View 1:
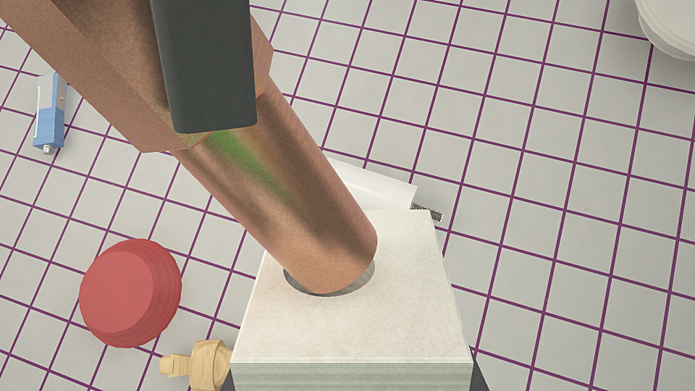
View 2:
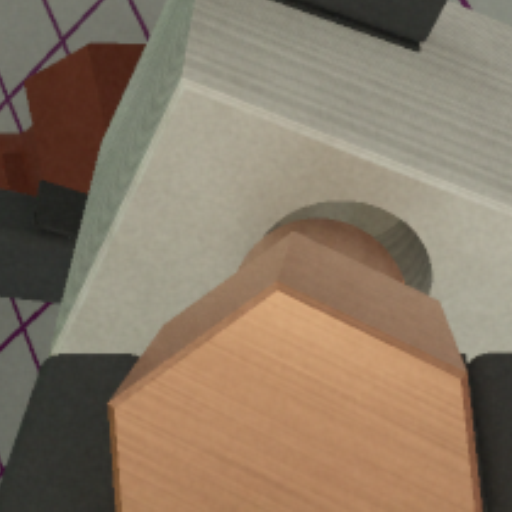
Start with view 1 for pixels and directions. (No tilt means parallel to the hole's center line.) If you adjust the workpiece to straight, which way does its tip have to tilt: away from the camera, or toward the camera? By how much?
Toward the camera, 12 degrees

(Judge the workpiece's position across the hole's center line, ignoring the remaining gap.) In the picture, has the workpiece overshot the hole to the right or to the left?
It has overshot to the right.

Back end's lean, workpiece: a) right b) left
b

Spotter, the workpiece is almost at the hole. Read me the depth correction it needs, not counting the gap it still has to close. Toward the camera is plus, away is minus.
-2.2 mm

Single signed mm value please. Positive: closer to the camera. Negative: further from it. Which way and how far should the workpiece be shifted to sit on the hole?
-2.2

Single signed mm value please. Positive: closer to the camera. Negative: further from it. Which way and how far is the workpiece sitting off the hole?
2.2
